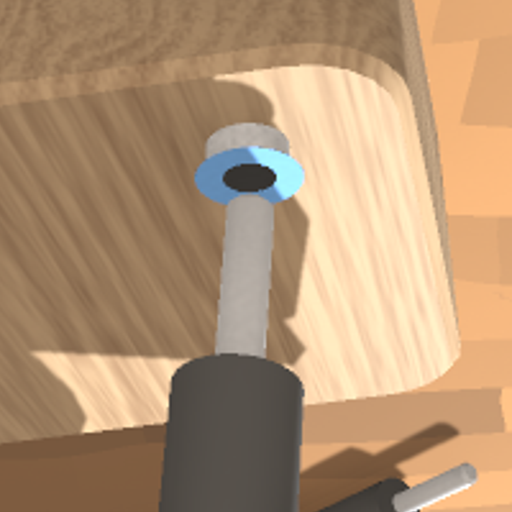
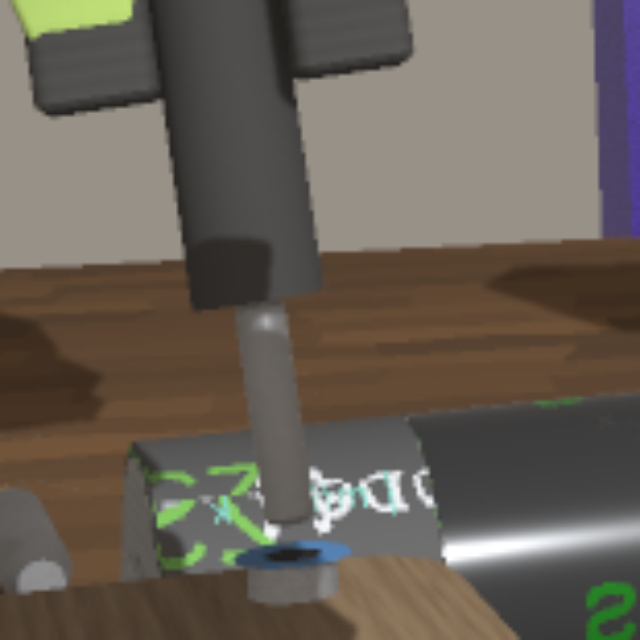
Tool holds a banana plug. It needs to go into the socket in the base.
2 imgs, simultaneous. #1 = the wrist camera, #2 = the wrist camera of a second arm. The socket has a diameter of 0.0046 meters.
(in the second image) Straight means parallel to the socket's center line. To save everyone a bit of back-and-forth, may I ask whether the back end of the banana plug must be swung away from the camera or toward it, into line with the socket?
Toward

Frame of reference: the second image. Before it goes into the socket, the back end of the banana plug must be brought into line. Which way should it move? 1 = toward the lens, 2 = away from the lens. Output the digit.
1

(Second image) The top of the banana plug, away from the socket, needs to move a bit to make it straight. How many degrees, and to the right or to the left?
6° to the right

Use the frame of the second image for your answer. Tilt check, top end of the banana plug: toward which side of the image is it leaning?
Left

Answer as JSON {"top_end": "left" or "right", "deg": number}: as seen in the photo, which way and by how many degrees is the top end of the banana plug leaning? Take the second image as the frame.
{"top_end": "left", "deg": 6}
